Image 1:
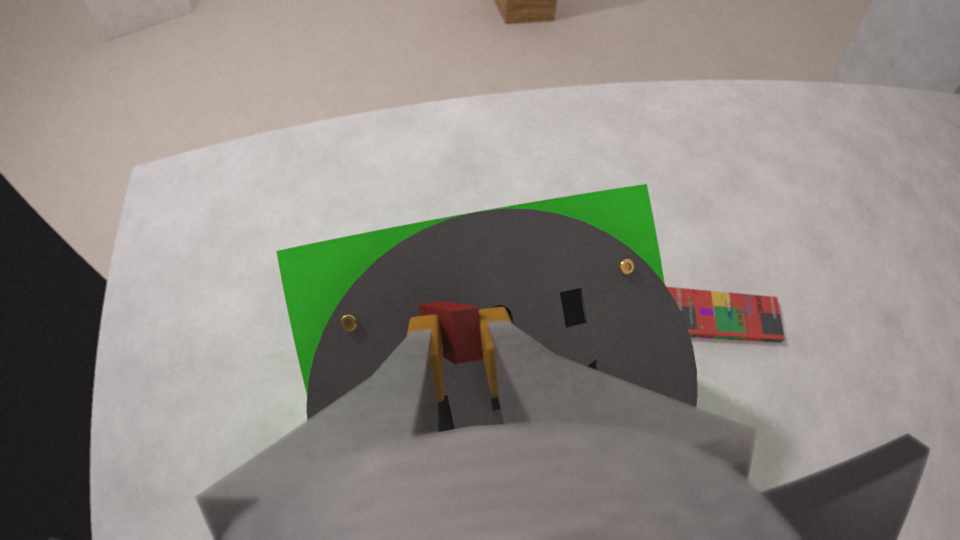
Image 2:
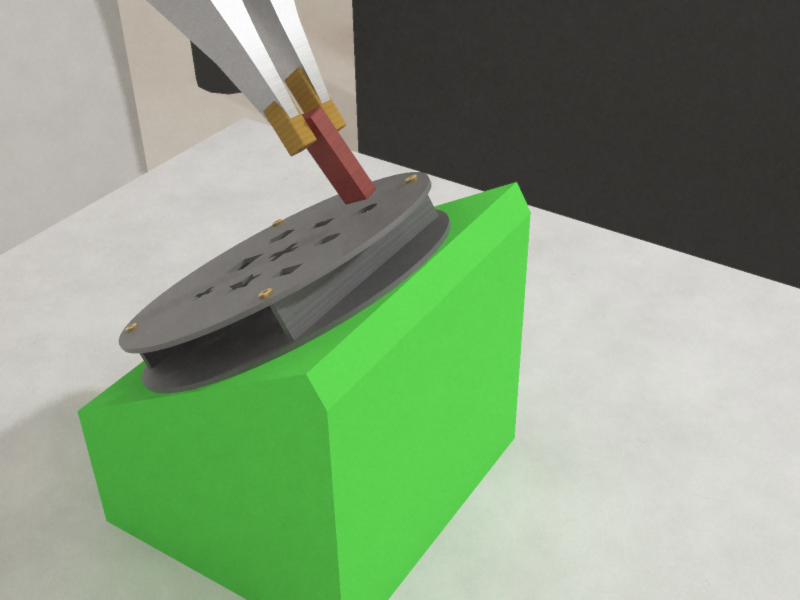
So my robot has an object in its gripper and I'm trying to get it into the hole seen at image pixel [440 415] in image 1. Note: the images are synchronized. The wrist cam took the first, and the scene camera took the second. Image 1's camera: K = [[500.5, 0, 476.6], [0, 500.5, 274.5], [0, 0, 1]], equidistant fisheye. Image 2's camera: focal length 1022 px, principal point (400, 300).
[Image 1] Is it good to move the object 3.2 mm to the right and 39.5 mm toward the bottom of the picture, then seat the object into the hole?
Not yet. Swing the object's rear end 10 deg to the left and 2 deg toward the bottom of the picture, pivoting on its tip. Twist it 4 deg anticlockwise, as seen from its rear end. Then make that move, and guide it straight in.
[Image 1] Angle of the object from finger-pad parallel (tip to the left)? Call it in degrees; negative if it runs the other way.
14
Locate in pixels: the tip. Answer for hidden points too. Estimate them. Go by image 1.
(432, 323)
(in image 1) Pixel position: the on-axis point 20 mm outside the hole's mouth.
(443, 431)
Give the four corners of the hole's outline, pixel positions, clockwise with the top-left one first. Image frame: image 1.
(425, 399), (447, 395), (455, 431), (433, 436)
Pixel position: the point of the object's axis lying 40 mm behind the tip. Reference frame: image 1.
(459, 332)
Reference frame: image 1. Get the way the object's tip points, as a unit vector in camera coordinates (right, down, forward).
[-0.29, 0.02, 0.96]
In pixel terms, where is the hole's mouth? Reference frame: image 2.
(320, 223)
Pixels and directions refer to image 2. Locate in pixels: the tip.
(361, 196)
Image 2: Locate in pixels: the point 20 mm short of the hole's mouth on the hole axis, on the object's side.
(302, 190)
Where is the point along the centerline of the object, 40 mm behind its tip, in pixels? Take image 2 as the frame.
(315, 130)
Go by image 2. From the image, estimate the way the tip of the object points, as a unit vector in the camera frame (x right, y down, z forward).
[0.53, 0.75, 0.39]
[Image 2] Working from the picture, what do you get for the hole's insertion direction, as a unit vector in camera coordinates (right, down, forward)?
[0.44, 0.85, 0.27]
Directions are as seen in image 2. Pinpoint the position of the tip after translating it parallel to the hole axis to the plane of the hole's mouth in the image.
(368, 211)
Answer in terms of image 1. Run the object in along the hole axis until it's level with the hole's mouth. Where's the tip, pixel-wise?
(431, 321)
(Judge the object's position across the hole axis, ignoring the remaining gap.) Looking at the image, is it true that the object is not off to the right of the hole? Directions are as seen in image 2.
No
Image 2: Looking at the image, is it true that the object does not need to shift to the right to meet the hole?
Yes
